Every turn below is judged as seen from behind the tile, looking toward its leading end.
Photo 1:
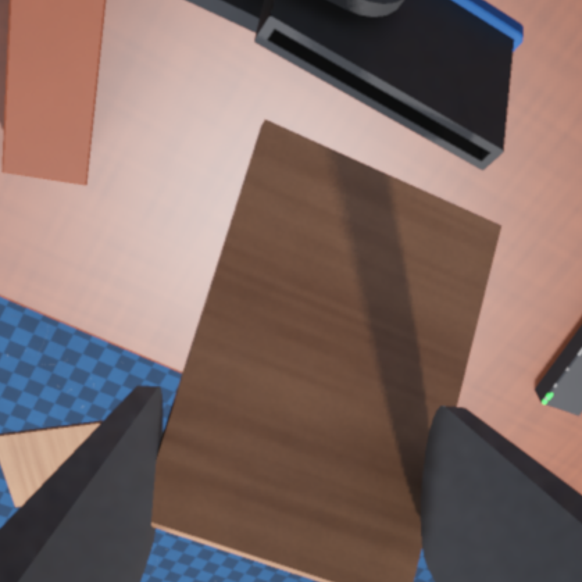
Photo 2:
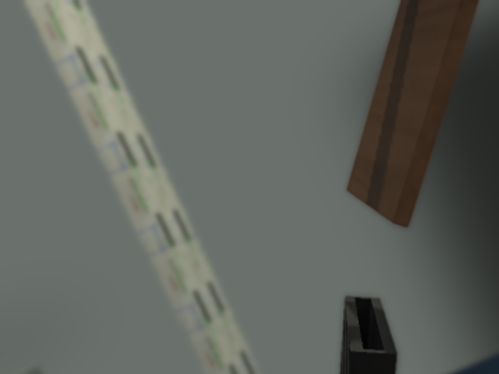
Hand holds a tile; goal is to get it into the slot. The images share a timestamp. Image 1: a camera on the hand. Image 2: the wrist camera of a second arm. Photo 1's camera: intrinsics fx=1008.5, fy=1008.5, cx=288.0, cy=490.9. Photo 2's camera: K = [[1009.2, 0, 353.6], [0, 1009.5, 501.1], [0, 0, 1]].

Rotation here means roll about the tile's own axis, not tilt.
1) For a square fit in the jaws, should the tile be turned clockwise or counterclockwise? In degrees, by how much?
15.4° counterclockwise
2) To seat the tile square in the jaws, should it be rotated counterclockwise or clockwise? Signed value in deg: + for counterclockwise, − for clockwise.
15.4
